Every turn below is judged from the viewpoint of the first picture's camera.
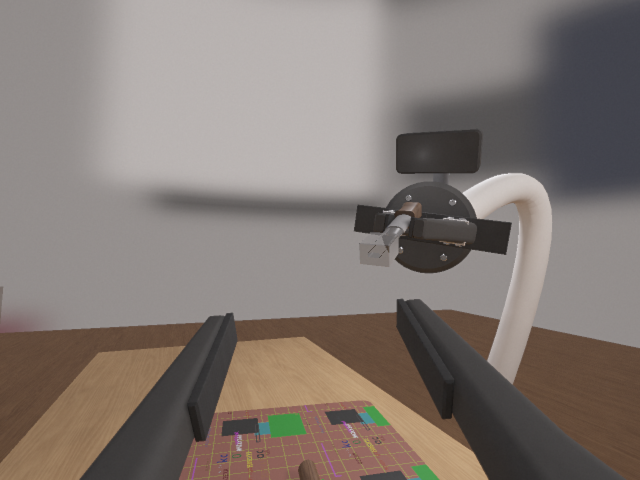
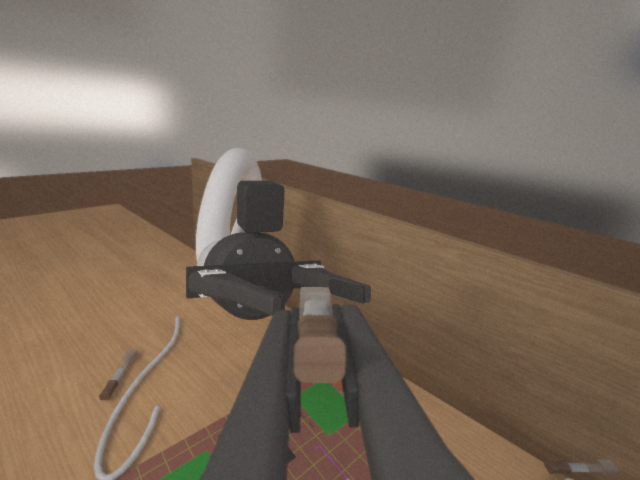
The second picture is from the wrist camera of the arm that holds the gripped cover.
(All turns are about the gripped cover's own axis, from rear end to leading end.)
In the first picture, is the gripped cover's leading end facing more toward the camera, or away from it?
toward

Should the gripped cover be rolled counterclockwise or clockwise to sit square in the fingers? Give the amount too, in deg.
clockwise, 5 degrees

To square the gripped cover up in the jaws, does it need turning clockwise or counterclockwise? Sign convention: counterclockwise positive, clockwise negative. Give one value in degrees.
-5
